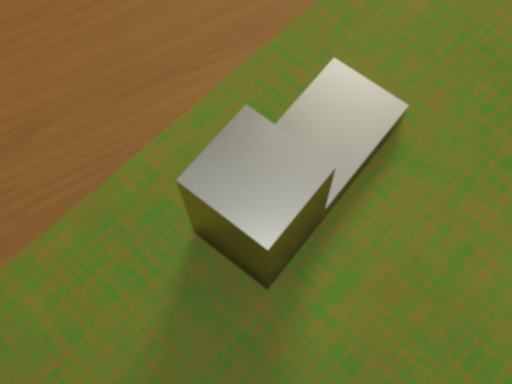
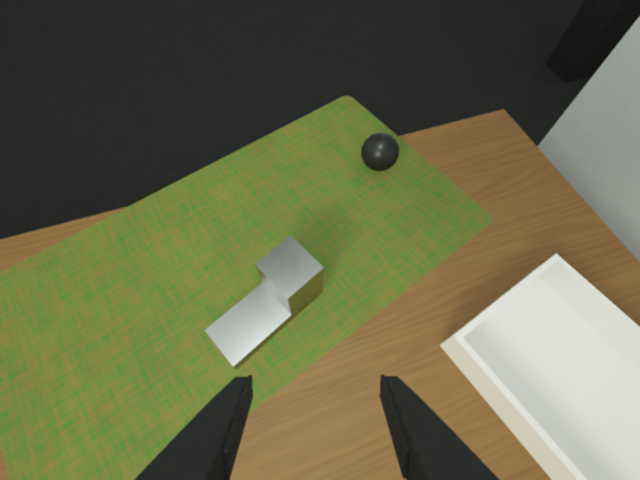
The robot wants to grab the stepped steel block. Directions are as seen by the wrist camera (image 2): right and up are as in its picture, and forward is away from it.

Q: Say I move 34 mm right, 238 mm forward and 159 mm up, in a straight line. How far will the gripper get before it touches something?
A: About 266 mm

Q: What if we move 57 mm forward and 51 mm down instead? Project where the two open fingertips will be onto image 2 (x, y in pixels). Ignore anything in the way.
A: (272, 432) and (362, 431)

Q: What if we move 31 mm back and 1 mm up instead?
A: (233, 422) and (396, 421)

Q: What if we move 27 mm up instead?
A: (252, 321) and (379, 320)

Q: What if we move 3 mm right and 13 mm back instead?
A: (252, 401) and (393, 400)
